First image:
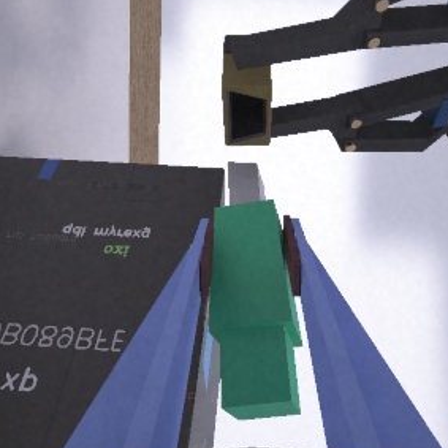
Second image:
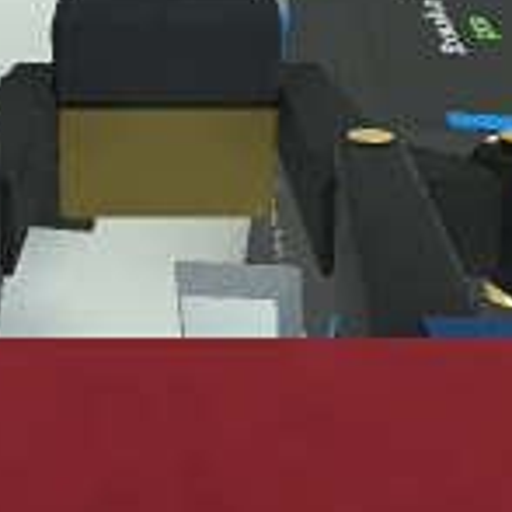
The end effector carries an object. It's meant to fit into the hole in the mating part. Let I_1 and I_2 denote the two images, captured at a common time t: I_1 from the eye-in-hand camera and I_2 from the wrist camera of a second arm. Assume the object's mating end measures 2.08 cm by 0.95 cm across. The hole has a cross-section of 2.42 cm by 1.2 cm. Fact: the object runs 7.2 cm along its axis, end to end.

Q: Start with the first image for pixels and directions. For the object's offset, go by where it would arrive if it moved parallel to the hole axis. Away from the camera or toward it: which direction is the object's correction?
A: Toward the camera.
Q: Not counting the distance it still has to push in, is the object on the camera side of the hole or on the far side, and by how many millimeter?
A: On the far side, 10.2 mm.
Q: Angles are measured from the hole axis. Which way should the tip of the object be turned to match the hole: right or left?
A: Right
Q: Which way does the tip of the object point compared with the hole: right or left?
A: Left
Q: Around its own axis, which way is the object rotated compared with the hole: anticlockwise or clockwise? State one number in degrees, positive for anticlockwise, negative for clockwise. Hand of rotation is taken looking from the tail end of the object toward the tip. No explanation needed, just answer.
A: 11.0
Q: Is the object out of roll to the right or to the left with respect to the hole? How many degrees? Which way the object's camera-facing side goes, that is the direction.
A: 11.0 degrees left
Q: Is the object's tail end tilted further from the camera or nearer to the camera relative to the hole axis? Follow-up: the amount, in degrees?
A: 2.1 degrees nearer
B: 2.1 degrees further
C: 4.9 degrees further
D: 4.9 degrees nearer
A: C
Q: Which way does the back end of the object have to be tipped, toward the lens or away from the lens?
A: Toward the lens
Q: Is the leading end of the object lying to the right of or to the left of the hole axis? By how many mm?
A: 0.0 mm
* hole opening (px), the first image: [247, 118]
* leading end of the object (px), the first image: [247, 175]
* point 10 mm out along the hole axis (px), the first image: [247, 138]
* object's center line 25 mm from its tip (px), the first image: [251, 241]
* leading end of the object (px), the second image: [232, 280]
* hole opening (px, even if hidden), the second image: [167, 185]
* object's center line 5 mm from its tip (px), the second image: [233, 305]
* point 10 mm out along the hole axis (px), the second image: [167, 240]
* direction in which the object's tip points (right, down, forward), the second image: [-0.09, -0.90, -0.43]
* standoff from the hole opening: 17.8 mm
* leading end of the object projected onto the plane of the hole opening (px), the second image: [235, 185]
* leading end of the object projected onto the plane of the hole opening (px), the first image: [247, 137]
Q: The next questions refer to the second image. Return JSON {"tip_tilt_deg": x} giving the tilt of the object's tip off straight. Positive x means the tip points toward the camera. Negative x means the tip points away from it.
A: {"tip_tilt_deg": -2.7}
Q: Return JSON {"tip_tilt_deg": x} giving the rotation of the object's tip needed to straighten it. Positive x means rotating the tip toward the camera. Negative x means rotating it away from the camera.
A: {"tip_tilt_deg": 2.7}
